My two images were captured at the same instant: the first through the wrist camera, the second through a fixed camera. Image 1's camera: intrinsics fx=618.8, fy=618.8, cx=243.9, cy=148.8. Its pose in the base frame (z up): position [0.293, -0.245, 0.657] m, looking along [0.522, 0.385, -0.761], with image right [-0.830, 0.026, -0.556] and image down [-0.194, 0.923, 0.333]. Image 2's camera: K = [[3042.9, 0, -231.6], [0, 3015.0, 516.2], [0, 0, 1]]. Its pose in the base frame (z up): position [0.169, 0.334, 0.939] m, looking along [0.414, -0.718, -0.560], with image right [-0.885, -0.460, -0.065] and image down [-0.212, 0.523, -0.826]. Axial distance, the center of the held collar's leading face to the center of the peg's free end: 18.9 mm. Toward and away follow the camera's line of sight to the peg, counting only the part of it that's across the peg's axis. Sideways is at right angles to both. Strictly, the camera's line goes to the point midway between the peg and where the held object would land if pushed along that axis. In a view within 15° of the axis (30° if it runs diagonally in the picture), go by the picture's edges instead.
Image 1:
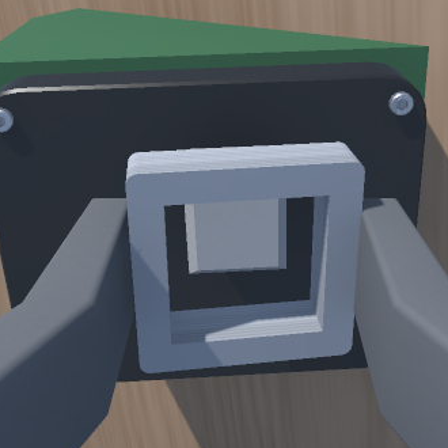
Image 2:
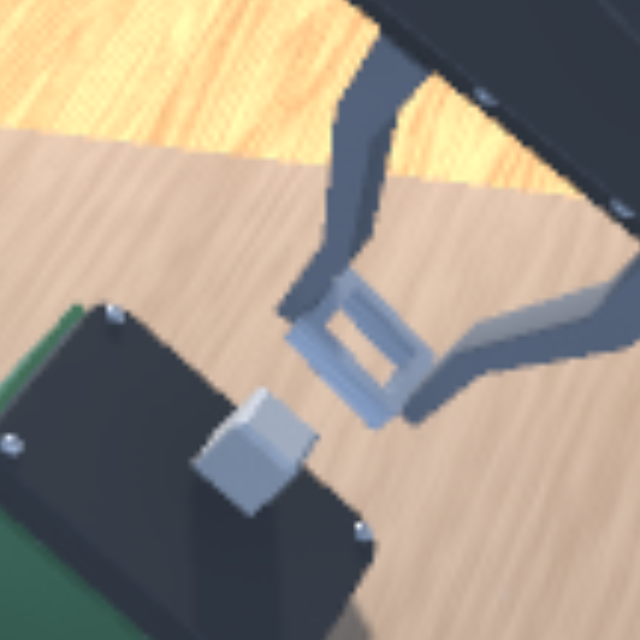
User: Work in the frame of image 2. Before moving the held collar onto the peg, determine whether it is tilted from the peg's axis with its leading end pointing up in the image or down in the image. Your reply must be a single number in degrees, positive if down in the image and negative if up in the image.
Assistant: -5
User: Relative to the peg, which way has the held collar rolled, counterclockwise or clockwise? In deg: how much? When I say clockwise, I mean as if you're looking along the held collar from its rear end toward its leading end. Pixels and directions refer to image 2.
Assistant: Clockwise, 1°
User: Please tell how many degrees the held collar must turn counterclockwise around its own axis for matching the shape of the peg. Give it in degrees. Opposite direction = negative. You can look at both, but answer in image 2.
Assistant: +1
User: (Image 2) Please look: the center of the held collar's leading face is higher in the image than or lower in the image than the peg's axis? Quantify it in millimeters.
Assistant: Higher, 1 mm
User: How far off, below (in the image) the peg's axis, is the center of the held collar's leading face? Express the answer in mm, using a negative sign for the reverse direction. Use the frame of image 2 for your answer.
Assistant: -1
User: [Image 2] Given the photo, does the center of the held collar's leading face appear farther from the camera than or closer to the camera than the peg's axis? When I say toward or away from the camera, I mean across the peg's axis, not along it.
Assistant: Farther
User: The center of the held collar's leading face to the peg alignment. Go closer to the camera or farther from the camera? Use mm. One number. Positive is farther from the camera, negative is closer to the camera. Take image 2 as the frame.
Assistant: -9
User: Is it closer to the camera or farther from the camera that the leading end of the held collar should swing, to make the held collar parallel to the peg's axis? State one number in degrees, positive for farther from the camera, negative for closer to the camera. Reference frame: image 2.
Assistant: +2
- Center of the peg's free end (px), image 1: (236, 233)
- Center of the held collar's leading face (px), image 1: (240, 243)
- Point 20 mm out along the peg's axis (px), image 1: (242, 308)
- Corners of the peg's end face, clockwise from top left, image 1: (193, 198), (278, 194), (278, 266), (197, 270)
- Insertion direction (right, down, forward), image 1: [-0.05, -0.38, 0.92]
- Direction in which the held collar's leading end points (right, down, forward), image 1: [-0.13, -0.36, 0.92]
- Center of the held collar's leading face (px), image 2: (350, 356)
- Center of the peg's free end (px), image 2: (281, 427)
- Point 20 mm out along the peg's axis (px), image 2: (338, 374)
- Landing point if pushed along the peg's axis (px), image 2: (296, 405)
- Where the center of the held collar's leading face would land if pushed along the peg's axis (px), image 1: (235, 182)
